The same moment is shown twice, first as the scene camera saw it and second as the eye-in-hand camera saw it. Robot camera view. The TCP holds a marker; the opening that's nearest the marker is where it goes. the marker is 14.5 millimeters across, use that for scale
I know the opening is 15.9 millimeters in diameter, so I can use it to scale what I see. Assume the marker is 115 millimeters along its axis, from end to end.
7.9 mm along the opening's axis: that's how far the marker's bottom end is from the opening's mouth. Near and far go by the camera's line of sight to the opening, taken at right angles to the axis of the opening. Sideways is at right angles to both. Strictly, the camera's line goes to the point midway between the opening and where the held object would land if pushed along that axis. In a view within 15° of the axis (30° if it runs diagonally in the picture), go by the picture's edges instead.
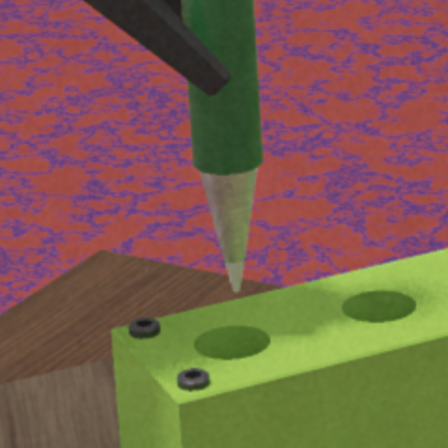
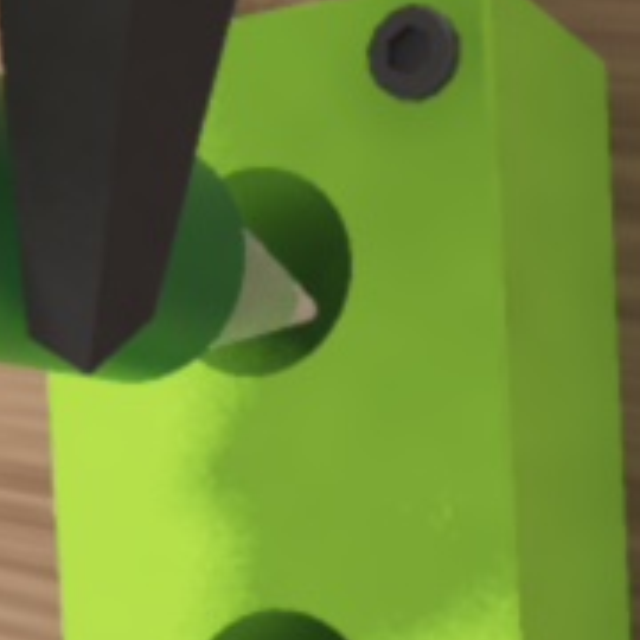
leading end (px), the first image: [236, 290]
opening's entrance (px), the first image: [232, 342]
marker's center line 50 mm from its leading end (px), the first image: [221, 63]
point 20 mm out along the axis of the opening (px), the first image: [226, 253]
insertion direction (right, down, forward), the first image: [0.05, 0.95, 0.32]
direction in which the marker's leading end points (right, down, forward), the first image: [0.05, 0.95, 0.32]
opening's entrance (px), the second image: [253, 272]
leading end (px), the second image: [306, 310]
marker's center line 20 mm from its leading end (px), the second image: [194, 278]
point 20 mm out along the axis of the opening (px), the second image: [142, 239]
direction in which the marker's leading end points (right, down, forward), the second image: [0.47, -0.09, 0.88]
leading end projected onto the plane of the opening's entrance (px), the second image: [343, 320]
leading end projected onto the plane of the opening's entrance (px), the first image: [238, 324]
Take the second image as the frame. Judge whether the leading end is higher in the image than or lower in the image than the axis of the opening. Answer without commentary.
lower
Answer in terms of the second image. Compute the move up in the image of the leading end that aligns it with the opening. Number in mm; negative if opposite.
+1.5
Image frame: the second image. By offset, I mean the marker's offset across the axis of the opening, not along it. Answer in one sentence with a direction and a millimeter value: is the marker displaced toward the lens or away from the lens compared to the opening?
It is displaced 8.2 mm toward the lens.
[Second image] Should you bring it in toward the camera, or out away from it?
Out away from it
